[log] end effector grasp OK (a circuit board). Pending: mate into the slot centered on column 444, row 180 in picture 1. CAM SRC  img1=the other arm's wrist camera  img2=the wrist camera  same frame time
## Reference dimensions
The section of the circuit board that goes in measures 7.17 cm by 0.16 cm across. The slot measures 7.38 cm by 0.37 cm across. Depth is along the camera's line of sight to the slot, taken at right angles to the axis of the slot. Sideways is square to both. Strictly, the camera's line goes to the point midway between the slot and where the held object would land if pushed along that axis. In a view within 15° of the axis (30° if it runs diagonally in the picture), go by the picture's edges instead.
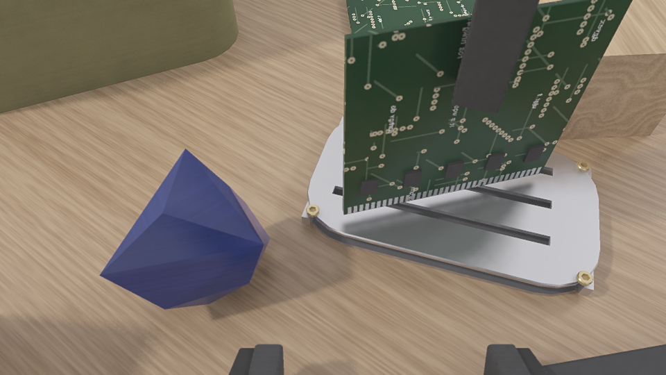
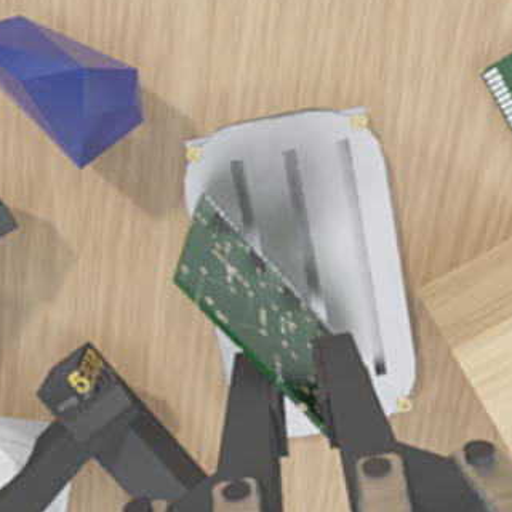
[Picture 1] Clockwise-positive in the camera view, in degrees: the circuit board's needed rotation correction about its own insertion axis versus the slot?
31°
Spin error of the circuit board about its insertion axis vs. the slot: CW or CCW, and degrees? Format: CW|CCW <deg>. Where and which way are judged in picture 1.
CCW 31
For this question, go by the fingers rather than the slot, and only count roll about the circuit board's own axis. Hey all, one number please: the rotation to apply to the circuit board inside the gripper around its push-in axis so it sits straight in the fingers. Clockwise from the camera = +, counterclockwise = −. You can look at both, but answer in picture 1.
31°
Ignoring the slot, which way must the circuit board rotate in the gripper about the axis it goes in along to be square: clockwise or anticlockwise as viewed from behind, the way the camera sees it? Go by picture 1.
clockwise
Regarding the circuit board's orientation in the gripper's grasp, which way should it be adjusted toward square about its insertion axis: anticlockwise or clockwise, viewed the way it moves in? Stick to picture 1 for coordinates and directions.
Clockwise
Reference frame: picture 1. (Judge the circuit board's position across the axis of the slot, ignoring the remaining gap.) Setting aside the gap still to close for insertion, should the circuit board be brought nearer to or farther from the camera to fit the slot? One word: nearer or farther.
farther
